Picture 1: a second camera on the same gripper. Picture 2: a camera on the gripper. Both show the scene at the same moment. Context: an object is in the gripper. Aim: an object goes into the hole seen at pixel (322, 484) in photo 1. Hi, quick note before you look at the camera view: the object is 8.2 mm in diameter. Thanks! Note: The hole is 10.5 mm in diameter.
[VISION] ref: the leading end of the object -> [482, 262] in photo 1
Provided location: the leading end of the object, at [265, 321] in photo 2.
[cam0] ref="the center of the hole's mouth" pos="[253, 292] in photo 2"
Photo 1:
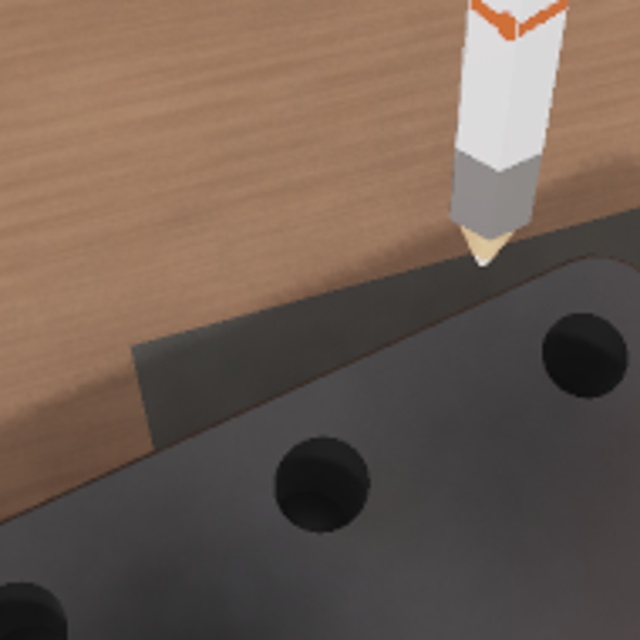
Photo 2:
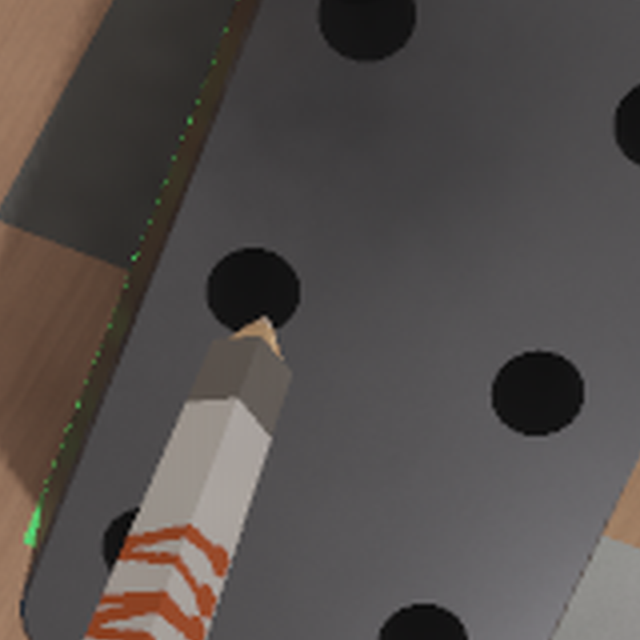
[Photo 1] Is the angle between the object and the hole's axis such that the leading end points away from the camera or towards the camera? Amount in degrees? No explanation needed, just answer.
4.1° towards
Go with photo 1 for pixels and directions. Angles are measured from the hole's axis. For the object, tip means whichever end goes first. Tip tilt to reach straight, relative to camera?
4.1° away from the camera.
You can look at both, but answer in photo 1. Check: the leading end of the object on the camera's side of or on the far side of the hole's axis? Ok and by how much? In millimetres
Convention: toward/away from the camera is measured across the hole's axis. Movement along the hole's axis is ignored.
13.3 mm to the far side
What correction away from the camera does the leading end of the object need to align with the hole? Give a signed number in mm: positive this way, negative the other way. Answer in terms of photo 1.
-13.3
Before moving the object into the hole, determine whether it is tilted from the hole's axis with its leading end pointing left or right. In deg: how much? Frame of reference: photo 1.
7.5° right
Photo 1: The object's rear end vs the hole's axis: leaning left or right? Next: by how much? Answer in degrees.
7.5° left
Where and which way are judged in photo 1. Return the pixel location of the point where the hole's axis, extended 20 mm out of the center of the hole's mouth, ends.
[339, 430]
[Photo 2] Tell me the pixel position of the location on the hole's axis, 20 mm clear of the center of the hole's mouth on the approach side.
[251, 372]
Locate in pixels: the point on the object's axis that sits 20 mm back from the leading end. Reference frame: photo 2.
[226, 423]
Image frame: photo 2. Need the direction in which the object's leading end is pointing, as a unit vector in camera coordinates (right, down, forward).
[0.16, -0.24, 0.96]
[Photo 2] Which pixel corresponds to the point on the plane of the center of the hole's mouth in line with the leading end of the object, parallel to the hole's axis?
[266, 163]
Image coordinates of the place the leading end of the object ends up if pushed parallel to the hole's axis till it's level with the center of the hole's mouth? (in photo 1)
[424, 395]
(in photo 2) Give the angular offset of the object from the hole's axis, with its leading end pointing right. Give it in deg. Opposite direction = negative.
+8.5
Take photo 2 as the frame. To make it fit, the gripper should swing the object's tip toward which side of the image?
Left
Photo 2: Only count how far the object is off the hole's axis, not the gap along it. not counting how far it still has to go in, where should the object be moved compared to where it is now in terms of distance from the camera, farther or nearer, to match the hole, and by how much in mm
farther, 15.0 mm
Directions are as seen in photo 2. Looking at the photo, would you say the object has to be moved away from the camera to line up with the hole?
Yes
